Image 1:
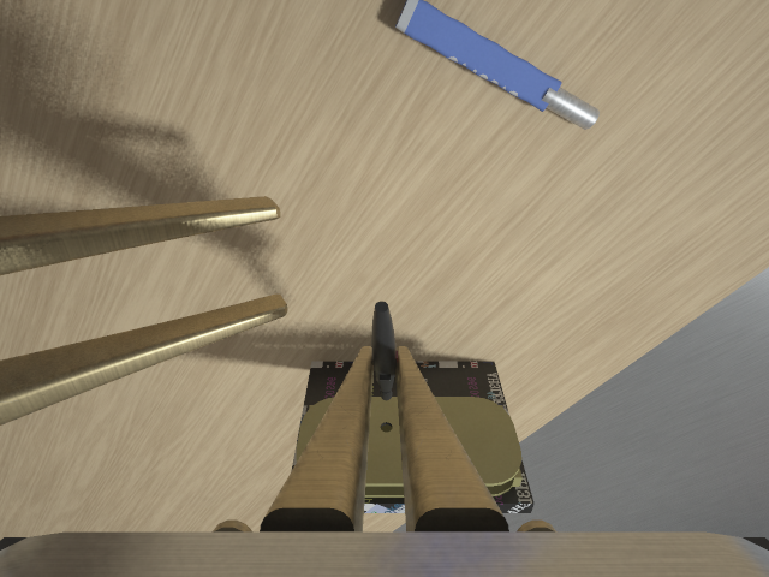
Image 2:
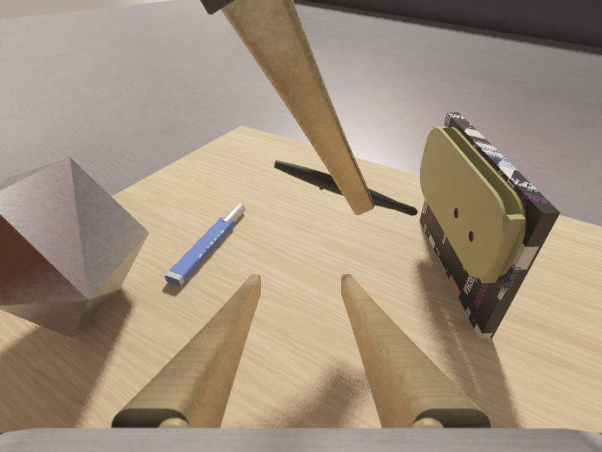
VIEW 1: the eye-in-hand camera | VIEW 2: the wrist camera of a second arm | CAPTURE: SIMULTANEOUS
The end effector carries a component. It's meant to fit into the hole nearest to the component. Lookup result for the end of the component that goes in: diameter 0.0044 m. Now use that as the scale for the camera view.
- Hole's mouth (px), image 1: [386, 427]
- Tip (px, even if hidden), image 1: [386, 396]
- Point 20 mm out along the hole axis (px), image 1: [386, 394]
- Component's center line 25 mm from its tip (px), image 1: [385, 373]
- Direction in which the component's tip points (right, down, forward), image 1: [0.02, 0.52, 0.86]
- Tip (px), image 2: [416, 212]
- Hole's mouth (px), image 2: [456, 213]
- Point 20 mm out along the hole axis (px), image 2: [415, 214]
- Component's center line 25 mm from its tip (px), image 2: [371, 197]
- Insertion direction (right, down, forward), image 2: [1.00, -0.03, 0.05]
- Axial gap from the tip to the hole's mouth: 20 mm
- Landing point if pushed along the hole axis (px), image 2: [456, 211]
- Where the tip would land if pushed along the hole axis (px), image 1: [386, 429]
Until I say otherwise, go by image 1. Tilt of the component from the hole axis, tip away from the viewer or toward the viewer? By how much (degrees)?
24° away
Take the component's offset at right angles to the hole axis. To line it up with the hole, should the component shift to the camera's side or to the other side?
the other side
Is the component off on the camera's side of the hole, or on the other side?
the camera's side
